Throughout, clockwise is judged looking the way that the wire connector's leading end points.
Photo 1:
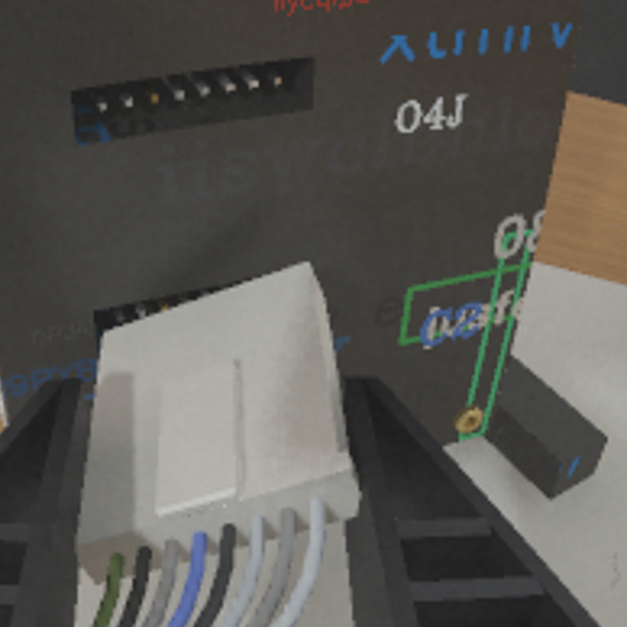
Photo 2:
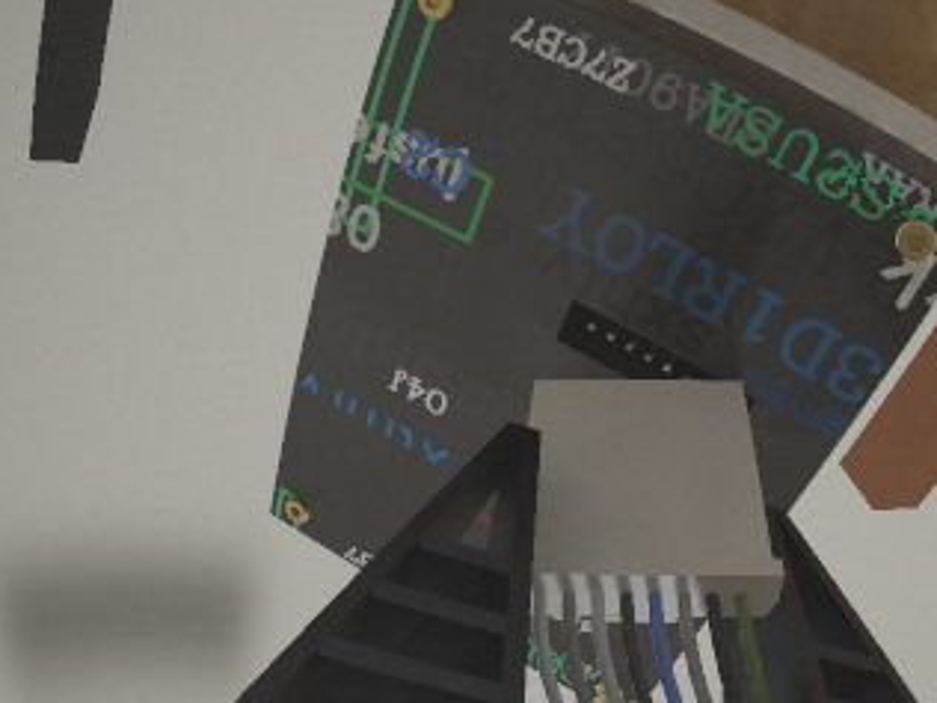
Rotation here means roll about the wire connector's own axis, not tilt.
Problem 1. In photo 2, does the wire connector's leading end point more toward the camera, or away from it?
Away
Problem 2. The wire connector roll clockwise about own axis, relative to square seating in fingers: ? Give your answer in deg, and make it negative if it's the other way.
-22
